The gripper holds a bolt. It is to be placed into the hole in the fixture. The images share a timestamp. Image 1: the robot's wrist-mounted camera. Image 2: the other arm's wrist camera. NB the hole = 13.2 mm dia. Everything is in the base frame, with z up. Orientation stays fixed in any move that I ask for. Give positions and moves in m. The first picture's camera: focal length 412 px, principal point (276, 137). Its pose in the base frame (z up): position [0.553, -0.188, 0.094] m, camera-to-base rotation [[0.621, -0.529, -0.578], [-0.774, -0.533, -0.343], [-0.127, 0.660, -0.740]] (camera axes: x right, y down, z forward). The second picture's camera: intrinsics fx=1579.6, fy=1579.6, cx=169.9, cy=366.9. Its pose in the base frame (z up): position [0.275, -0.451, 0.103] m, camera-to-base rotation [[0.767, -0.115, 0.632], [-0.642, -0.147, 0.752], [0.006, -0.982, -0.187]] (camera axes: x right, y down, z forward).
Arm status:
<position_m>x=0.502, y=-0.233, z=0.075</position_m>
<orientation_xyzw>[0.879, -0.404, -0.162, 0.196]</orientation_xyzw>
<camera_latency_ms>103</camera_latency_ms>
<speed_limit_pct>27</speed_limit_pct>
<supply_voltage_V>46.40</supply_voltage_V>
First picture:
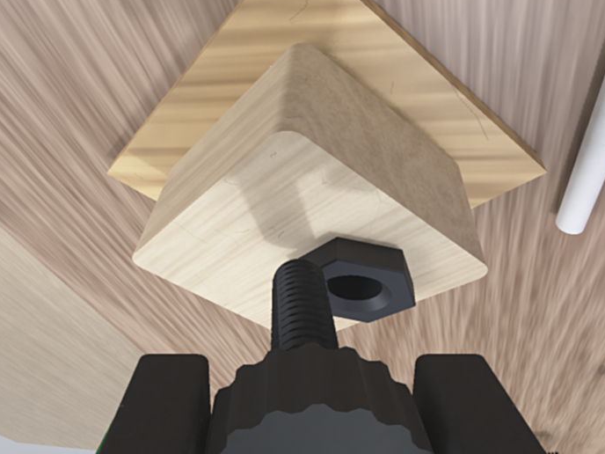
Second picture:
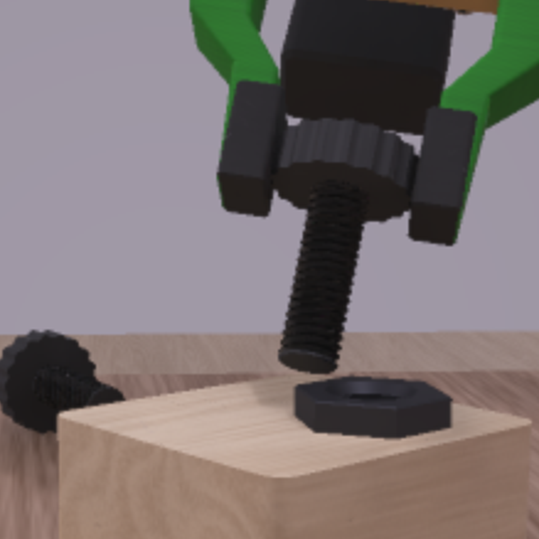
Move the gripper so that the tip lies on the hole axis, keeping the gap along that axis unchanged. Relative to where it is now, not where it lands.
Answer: x=0.002, y=-0.015, z=0.000
